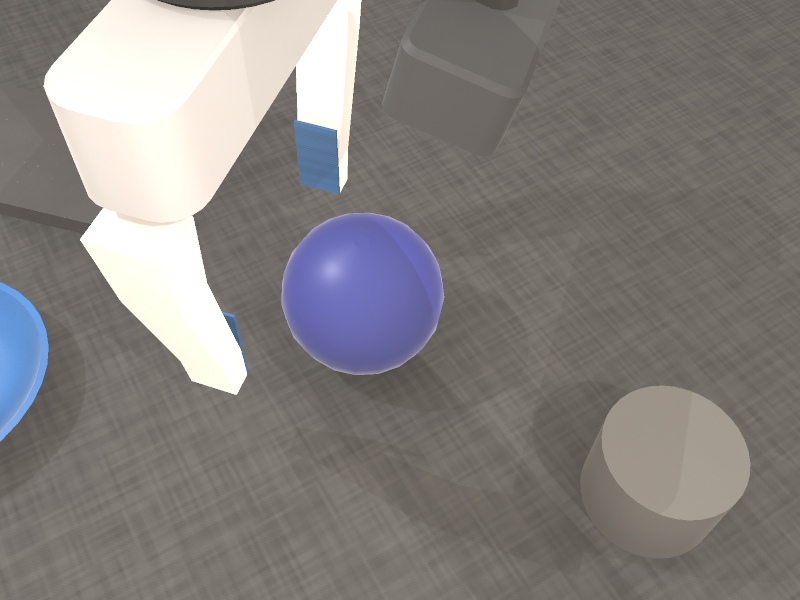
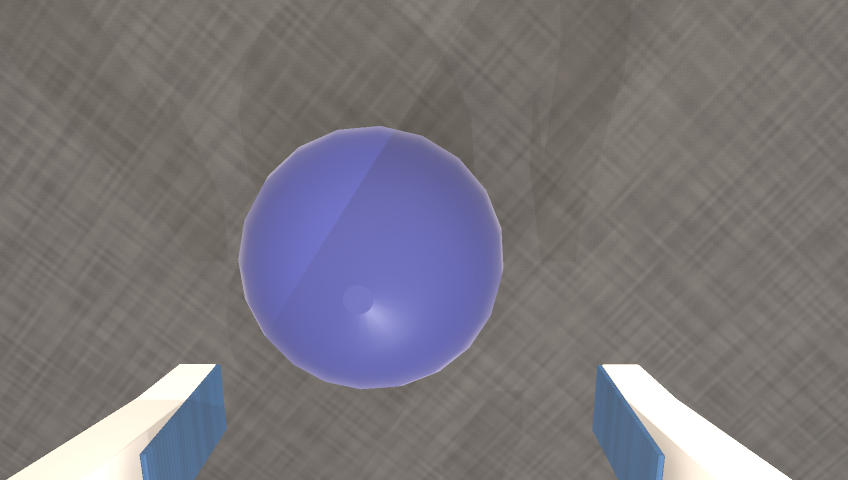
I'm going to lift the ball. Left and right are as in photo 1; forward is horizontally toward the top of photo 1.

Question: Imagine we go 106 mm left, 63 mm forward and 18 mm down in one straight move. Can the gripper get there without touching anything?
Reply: Yes
